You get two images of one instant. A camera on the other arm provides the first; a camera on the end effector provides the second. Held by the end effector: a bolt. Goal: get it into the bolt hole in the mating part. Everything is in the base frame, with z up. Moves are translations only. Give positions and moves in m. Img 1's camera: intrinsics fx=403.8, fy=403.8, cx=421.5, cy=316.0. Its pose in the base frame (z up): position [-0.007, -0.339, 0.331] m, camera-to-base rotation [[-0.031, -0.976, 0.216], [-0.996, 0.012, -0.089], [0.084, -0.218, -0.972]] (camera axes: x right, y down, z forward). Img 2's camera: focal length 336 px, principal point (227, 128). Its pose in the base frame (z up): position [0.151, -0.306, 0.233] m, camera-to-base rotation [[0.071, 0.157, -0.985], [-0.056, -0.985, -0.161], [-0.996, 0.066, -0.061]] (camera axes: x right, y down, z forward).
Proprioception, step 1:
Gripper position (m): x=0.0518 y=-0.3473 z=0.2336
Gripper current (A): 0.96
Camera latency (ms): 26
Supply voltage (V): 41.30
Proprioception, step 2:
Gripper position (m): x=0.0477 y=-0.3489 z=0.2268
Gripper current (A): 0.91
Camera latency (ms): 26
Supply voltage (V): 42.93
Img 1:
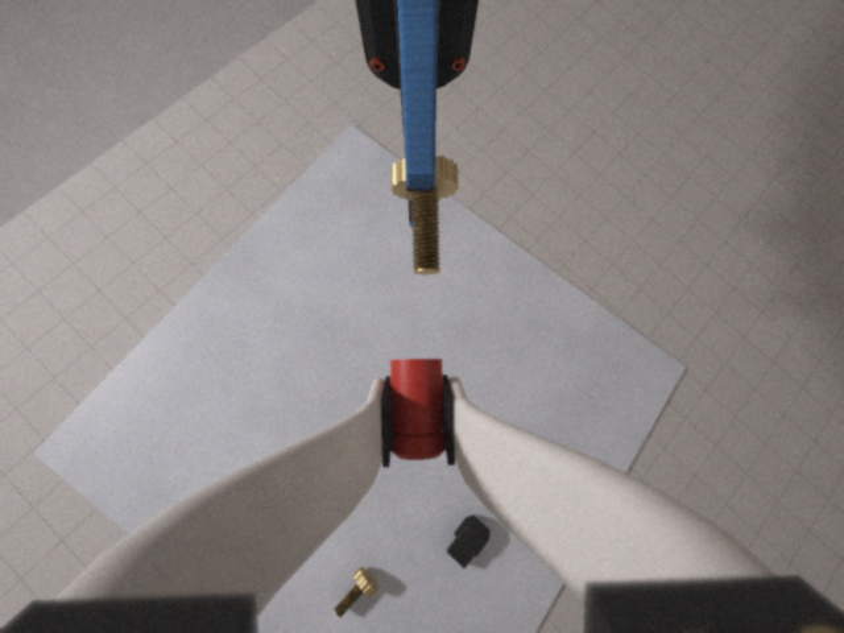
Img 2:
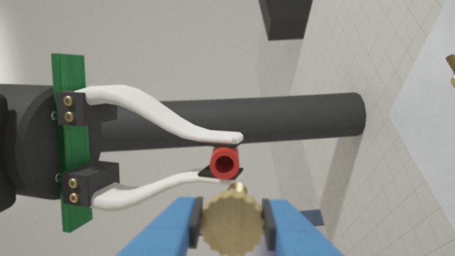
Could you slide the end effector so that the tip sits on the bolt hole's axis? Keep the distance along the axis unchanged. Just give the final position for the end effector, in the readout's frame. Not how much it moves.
x=0.0473 y=-0.3450 z=0.2319
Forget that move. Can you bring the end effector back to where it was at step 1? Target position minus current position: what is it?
x=0.0041 y=0.0016 z=0.0068
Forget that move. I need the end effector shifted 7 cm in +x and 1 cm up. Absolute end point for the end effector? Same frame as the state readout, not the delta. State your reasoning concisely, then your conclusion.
Now at x=0.0477 y=-0.3489 z=0.2268
Move by x=0.0700 y=0.0000 z=0.0100
x: 0.0477 + 0.0700 = 0.1177
y: -0.3489 + 0.0000 = -0.3489
z: 0.2268 + 0.0100 = 0.2368
=> x=0.1177 y=-0.3489 z=0.2368
